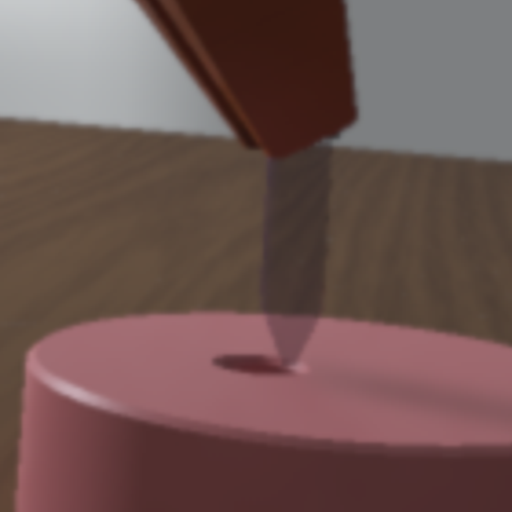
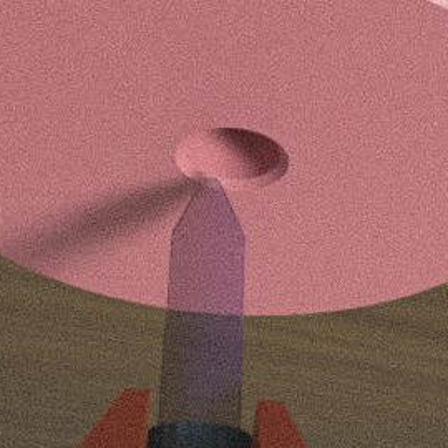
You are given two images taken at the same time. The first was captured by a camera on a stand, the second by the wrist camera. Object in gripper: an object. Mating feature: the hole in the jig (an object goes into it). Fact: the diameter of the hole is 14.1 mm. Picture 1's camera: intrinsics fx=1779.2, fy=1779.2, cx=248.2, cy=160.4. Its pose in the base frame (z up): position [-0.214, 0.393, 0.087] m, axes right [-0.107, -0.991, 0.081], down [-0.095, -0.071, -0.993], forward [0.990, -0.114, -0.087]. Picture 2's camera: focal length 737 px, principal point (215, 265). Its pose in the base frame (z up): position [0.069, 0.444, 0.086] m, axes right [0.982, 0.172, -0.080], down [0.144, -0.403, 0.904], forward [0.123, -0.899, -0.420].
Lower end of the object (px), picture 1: (289, 362)
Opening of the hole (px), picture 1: (260, 364)
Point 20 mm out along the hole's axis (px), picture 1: (269, 248)
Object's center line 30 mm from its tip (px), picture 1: (298, 185)
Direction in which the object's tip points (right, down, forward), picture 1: [-0.05, 1.00, 0.05]
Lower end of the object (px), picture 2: (211, 181)
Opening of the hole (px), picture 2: (232, 161)
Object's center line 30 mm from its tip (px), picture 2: (201, 372)
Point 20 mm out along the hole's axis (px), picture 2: (221, 286)
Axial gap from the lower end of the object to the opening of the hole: 1.1 mm
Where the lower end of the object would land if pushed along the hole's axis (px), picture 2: (211, 174)
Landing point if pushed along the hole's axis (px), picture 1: (288, 369)

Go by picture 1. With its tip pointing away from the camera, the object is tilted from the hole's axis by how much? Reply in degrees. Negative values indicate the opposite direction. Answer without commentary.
-1.9

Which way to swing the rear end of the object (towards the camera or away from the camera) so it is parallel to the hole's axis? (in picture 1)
Towards

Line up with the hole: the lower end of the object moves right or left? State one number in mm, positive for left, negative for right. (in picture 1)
4.8

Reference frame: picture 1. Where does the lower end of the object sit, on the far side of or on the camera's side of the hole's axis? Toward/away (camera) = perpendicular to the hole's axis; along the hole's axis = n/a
Camera's side

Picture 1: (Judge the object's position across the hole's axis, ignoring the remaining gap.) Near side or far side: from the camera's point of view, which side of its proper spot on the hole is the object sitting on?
Near side

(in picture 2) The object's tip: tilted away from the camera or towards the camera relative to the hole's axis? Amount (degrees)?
Away, 1.2°

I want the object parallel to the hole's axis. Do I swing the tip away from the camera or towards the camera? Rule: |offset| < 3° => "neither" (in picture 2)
neither
